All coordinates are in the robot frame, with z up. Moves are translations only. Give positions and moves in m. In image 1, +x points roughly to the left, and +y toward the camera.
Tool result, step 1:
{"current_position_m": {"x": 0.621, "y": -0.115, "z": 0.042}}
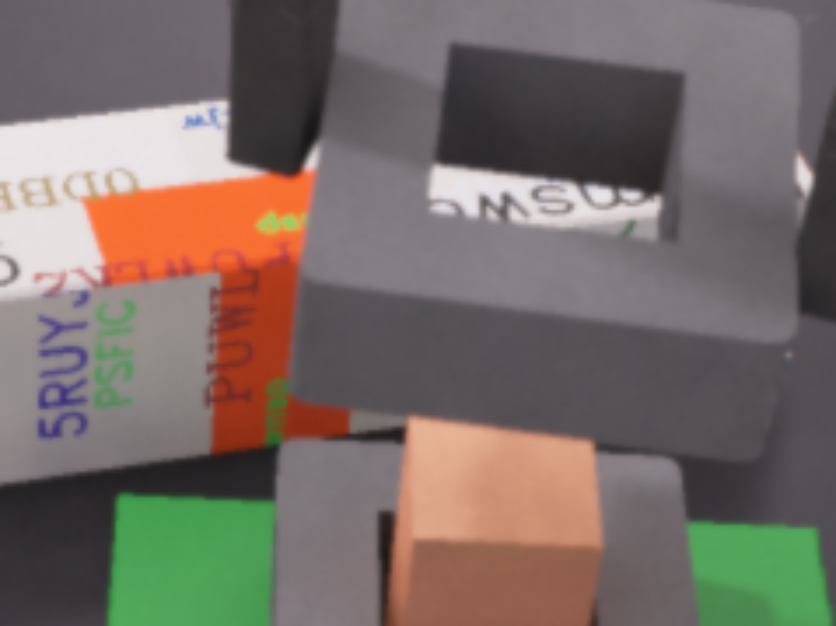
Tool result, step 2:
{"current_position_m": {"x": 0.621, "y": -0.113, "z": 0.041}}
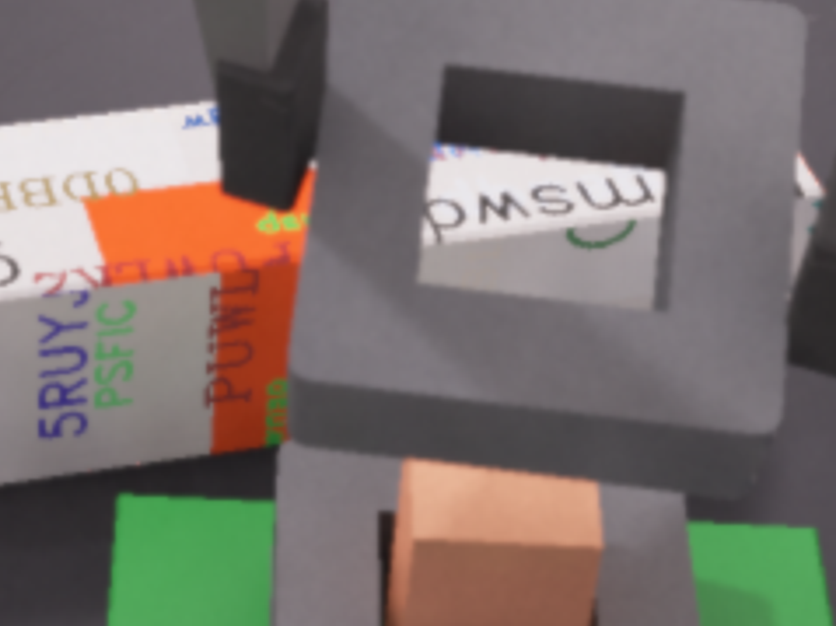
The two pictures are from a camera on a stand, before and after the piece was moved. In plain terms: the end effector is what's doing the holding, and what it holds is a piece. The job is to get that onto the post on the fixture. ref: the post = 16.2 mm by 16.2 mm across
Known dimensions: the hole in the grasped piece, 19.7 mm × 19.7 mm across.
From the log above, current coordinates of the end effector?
{"x": 0.621, "y": -0.113, "z": 0.041}
